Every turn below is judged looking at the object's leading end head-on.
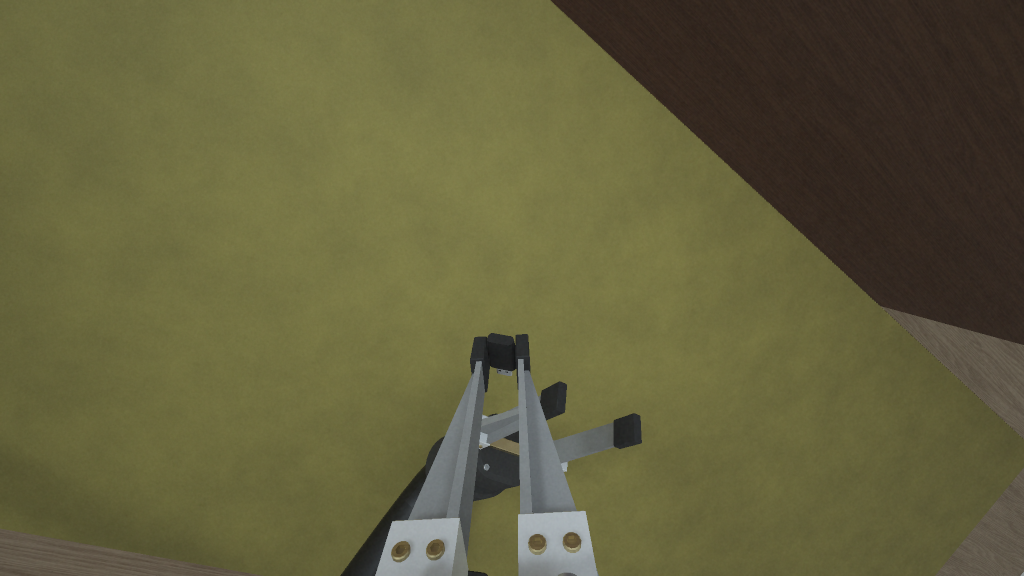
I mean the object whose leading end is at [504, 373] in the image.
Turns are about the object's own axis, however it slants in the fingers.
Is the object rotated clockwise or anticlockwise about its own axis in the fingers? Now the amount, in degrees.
17° anticlockwise

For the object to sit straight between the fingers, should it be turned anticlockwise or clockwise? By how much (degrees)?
17° clockwise
